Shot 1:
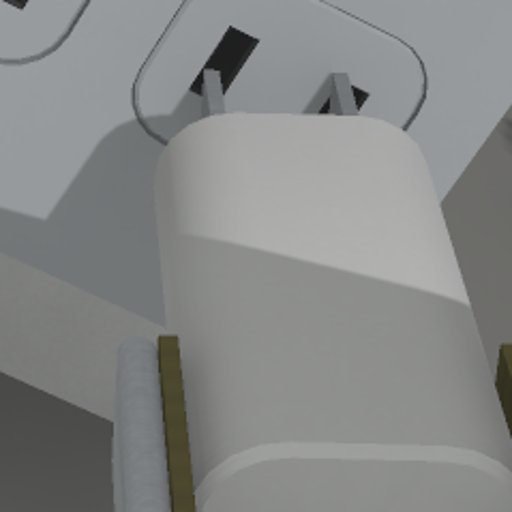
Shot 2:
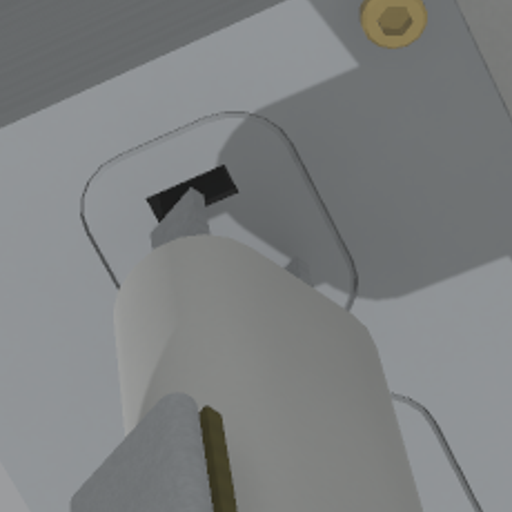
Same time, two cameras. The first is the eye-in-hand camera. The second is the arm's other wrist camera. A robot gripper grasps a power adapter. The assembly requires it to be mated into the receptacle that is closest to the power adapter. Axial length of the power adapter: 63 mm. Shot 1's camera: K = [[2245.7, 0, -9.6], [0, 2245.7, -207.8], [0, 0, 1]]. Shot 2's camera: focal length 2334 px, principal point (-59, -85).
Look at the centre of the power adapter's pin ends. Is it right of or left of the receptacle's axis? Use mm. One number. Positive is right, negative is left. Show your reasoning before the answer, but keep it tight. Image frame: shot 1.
Leading end at (273, 97), receptacle at (279, 91)
Gap along the axis ≈ 0.1 mm
Pushed straight in, it lands at (273, 96)
Its miss has a component of 6.9 px left
Scale that way ≈ 10.11 px/mm
Offset = 6.9 / 10.11 = 0.7 mm
So: -0.7

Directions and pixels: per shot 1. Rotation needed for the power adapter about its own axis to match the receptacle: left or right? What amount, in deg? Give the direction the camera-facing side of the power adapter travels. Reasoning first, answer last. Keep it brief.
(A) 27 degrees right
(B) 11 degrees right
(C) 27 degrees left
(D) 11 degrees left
Across its leading end, its midline runs from (201, 95) to (344, 99)
Matched to the receptacle, that would run from (211, 67) to (334, 127)
So it's rolled about 27° left
So: A

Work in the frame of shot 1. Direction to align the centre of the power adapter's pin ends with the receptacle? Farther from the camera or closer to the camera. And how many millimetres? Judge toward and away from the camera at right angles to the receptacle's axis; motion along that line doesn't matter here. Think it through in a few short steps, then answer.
Shot 1: leading end at (273, 97), receptacle at (279, 91)
Shot 2: leading end at (228, 247), receptacle at (220, 247)
Let g be the gap along the axis, d the offset away from shot 1's camera, and s the offset to the right in shot 1
s ≈ -0.7 mm
In shot 1 it looks 0.4 mm out along the axis: 0.51 g + 0.86 d = 0.4
In shot 2 it looks 0.1 mm out along the axis: 0.52 g - 0.71 d - 0.48 s = 0.1
Solving: g = 0.1 mm, d = 0.4 mm
So: closer, 0.4 mm
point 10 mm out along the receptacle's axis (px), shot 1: (290, 145)
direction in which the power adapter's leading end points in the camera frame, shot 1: [0.02, -0.38, 0.92]
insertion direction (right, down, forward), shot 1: [0.02, -0.38, 0.92]
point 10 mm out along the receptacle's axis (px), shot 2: (230, 303)
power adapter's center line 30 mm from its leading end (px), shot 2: (263, 430)
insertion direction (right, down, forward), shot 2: [0.02, -0.38, 0.92]
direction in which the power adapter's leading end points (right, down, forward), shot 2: [0.02, -0.38, 0.92]
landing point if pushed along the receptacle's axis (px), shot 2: (228, 246)
